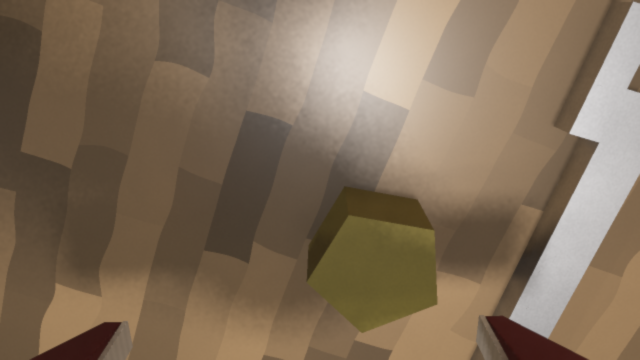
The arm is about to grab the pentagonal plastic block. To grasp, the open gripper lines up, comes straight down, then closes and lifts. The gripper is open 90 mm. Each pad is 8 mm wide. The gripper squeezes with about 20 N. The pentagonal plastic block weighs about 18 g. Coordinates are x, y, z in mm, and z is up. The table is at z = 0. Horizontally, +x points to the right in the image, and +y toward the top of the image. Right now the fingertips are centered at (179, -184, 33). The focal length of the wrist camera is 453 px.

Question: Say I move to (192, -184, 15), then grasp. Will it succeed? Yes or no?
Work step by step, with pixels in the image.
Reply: Open fingertips: (199, 294) and (502, 289)
Their height above the table: 15 mm
Way in: clear.
The fingers overlap it by 6 mm from their tips.
Width at the pads: 30 mm
Once gripped, the pads press on it about 20° from head-on.
Weight: about 18 g
Center of mass: (373, 255), 10 mm horizontally from the middle of where it's gripped
The pads can hold that.
Answer: Yes
